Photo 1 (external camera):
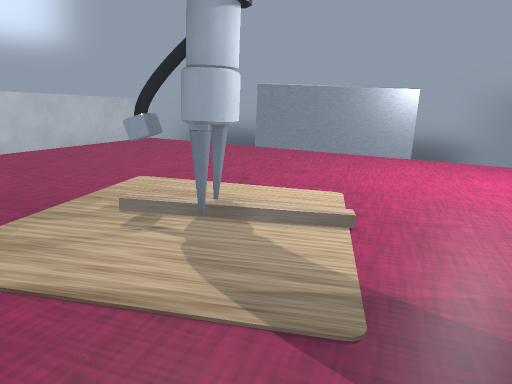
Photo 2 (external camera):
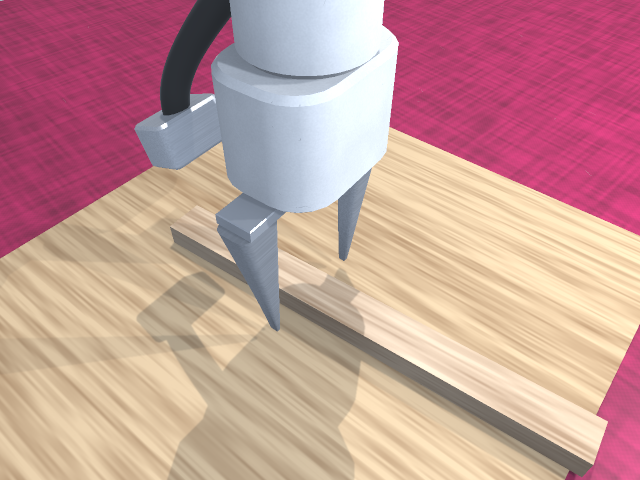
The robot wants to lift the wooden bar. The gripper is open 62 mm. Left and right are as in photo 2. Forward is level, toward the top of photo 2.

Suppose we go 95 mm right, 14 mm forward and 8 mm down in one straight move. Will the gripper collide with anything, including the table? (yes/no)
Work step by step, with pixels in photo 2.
Path of the gripper's tip: (311, 291) to (467, 281)
Height above the table: 7 mm to -1 mm
After 28 mm, a finger hits the wooden bar at (324, 312).
Answer: yes
